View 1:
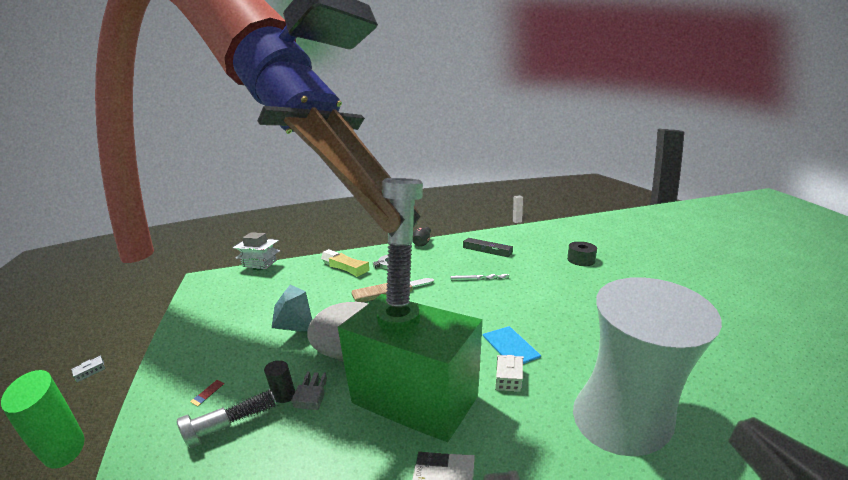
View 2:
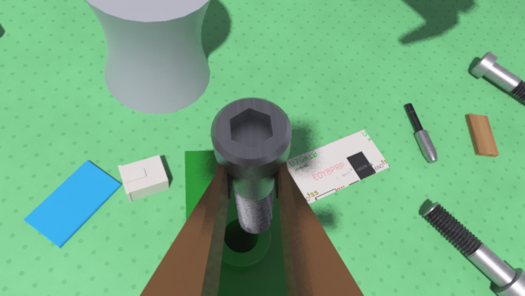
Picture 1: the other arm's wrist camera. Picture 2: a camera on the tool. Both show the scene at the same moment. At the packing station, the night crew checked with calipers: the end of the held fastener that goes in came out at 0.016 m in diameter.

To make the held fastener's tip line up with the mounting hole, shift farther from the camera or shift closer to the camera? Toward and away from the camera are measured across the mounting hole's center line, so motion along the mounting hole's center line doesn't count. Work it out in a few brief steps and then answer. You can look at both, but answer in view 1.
View 1: bottom at (397, 302), mounting hole at (398, 310)
View 2: bottom at (255, 218), mounting hole at (241, 235)
Let g be the gap along the axis, d the offset away from view 1's camera, and s the offset to the right in view 1
s ≈ 0.2 mm
In view 1 it looks 5.6 mm out along the axis: 0.86 g + 0.52 d = 5.6
In view 2 it looks 9.7 mm out along the axis: 0.31 g - 0.81 d + 0.5 s = 9.7
Solving: g = 11.1 mm, d = -7.6 mm
Answer: farther
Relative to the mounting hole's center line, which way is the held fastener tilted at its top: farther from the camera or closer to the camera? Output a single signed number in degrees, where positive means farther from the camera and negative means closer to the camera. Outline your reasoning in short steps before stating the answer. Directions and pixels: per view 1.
If it were straight, the held fastener would be seen about 60° from end-on
It's seen about 67° from end-on
Its top leans 67 - 60 = 7° farther from the camera, so its bottom points closer to the camera
Answer: +7
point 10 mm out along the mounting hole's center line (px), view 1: (397, 298)
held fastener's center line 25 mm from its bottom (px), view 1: (399, 266)
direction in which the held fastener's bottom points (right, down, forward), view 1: [-0.05, 0.97, 0.23]
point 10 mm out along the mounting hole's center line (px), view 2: (243, 229)
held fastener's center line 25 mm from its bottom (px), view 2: (254, 198)
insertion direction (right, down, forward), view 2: [-0.15, 0.49, 0.86]
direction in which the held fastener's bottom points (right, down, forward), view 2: [0.00, 0.49, 0.87]
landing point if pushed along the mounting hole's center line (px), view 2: (252, 225)
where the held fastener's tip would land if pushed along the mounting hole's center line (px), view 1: (398, 316)
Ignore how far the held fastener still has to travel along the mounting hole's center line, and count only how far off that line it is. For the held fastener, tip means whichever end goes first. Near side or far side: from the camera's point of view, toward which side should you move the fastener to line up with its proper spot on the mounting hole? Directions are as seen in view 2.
Near side
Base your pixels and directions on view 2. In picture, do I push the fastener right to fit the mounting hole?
No
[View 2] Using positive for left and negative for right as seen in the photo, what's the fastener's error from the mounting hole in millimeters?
-3.6 mm
